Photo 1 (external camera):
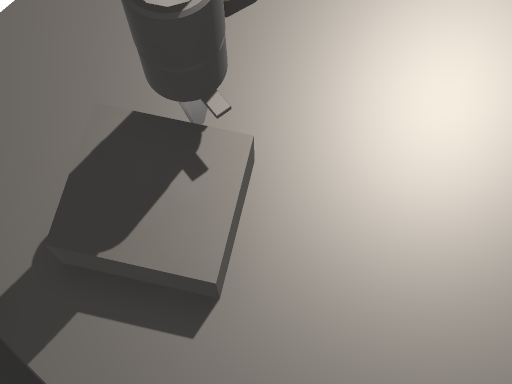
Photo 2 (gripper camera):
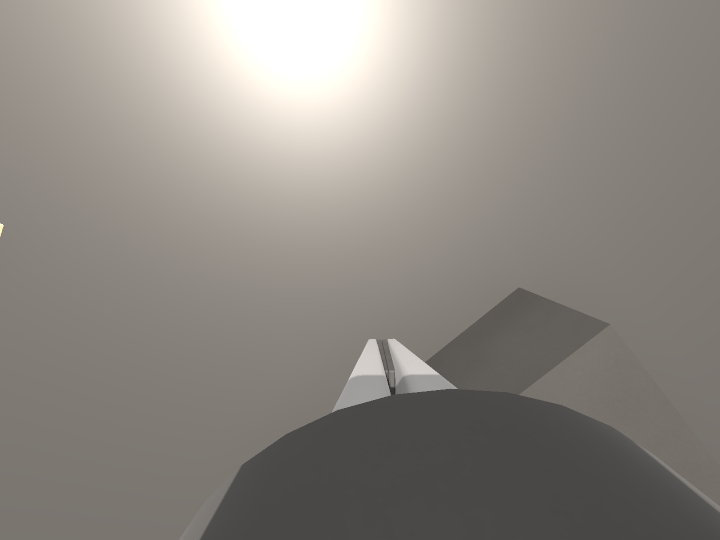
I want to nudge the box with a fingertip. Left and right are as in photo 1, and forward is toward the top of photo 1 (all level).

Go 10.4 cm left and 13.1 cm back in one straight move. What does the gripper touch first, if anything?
The box
